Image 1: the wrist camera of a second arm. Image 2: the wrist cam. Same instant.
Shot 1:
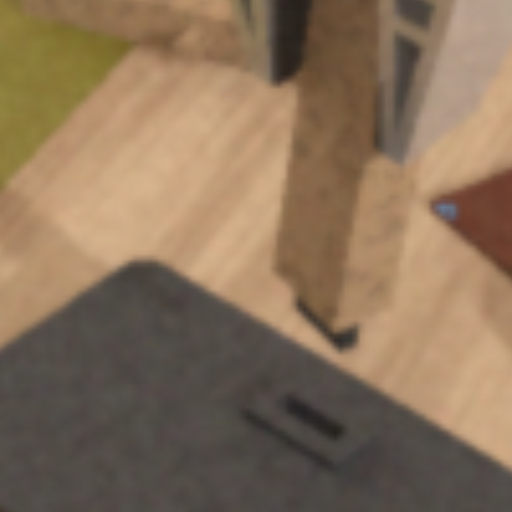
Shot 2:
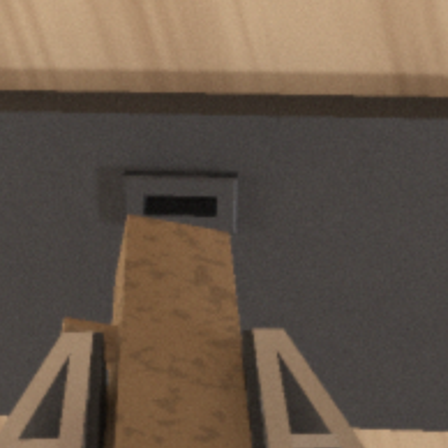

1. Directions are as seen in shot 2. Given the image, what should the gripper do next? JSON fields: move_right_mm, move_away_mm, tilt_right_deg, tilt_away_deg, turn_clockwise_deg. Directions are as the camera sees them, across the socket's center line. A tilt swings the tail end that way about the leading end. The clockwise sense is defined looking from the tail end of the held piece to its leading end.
{"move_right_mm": 0.2, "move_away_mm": 1.7, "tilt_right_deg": -6, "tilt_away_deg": 2, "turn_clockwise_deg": -12}

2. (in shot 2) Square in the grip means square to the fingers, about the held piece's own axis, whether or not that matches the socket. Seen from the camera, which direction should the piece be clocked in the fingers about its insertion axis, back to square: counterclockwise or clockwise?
counterclockwise

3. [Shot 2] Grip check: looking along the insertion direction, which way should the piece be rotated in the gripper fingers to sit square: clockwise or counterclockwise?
Counterclockwise
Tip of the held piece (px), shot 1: [324, 327]
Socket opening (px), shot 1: [310, 417]
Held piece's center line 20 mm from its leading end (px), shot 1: [345, 210]
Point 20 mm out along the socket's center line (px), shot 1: [316, 300]
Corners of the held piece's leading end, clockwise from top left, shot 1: [294, 308], [309, 301], [354, 347], [340, 353]
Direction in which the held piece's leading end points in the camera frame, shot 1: [-0.10, 0.58, 0.81]
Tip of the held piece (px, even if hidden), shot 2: [171, 235]
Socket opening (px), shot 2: [180, 206]
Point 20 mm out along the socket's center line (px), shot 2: [165, 265]
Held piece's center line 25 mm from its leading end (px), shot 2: [172, 321]
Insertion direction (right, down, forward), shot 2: [0.09, -0.54, 0.84]
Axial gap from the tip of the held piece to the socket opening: 14.5 mm
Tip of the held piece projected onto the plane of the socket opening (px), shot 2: [181, 194]
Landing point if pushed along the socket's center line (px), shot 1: [320, 411]

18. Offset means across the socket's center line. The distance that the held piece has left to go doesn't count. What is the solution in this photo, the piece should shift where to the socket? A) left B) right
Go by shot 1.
A

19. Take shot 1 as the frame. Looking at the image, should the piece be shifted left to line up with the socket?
Yes
